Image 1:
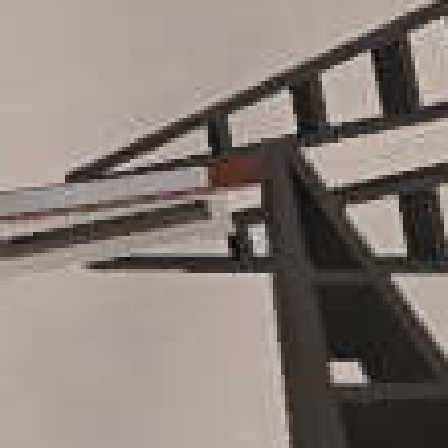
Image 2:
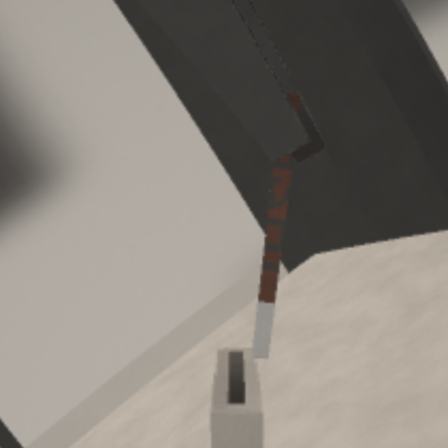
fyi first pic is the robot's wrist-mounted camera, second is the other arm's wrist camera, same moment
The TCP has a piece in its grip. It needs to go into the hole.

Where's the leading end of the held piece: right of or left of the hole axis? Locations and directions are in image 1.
Right
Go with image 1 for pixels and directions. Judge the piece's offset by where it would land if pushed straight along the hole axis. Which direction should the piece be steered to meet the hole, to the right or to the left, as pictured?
It should be steered to the left.
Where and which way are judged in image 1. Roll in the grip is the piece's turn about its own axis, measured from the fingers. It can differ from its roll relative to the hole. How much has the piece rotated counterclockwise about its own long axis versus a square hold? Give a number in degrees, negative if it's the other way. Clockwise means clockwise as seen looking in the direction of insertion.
9
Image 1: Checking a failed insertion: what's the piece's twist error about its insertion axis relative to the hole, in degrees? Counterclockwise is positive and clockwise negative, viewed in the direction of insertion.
-3°
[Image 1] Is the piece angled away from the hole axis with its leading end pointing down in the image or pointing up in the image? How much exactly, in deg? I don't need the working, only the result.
6 degrees down
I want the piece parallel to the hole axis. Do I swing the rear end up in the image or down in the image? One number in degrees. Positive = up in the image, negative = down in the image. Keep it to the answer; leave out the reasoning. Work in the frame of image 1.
-6
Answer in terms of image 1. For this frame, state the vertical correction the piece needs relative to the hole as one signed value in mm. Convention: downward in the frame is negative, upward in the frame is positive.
-4 mm
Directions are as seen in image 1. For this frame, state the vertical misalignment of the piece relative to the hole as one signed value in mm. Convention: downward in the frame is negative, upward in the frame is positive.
+4 mm
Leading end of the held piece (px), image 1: [128, 197]
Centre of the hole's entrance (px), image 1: [104, 229]
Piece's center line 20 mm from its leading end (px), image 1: [124, 192]
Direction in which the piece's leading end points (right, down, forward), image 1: [-0.01, 0.06, 1.00]
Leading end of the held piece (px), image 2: [261, 334]
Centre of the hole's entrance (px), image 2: [236, 374]
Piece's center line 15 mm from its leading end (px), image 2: [274, 227]
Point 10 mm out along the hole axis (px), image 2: [235, 308]
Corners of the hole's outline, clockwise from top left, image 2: [228, 351], [243, 351], [245, 404], [227, 404]
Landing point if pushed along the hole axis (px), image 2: [261, 381]
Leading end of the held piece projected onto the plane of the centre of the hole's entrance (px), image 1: [128, 192]
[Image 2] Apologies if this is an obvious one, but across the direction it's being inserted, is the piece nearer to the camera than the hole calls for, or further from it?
nearer
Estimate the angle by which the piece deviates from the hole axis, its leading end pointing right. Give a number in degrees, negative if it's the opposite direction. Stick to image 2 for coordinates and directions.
-6
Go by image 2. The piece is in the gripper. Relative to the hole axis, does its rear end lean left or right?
Right
